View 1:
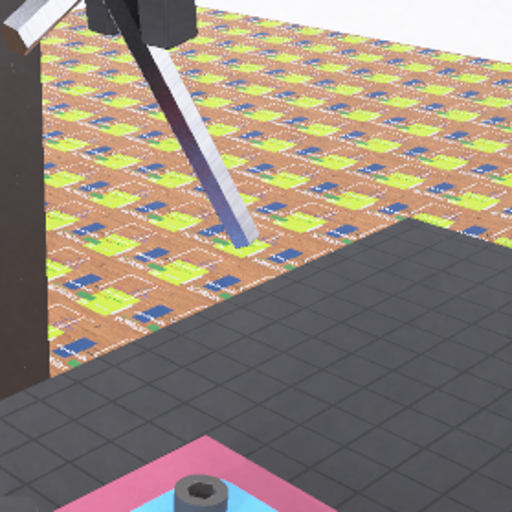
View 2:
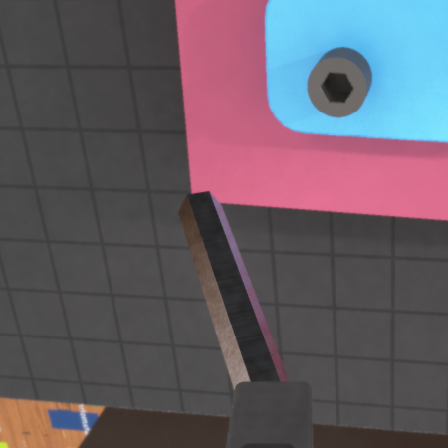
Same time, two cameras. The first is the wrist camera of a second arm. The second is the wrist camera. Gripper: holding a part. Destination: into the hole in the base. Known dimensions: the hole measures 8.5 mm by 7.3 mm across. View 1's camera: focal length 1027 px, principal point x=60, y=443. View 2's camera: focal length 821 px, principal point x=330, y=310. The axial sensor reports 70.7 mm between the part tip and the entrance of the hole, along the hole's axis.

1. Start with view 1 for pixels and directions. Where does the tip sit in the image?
x=246, y=239
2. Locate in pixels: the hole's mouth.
x=201, y=489
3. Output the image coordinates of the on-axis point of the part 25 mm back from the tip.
x=205, y=161
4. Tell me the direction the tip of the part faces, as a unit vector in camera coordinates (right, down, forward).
[0.50, 0.64, 0.59]
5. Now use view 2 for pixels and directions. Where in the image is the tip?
x=199, y=207
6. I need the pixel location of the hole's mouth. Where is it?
x=336, y=87
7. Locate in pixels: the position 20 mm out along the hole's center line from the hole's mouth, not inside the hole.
x=322, y=111
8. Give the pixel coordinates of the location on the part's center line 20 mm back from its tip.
x=222, y=273
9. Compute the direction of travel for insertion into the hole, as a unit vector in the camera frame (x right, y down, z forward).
[0.17, -0.50, 0.85]
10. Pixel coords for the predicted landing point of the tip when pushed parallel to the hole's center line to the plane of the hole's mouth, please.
x=282, y=98
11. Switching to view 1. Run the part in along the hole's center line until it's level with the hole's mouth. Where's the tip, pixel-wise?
x=226, y=466
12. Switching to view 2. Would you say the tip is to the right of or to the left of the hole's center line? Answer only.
Left
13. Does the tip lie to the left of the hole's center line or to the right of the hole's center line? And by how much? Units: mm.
14 mm left
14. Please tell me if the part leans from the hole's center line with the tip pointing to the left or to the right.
Left
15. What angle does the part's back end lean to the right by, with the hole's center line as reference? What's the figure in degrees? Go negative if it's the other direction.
27
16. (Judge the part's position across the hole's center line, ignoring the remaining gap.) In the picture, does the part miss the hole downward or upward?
It misses downward in the picture.
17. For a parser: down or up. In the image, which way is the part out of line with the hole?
down
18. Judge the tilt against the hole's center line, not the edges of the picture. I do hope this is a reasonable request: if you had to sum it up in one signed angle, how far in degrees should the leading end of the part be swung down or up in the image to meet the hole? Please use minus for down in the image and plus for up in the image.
-11°
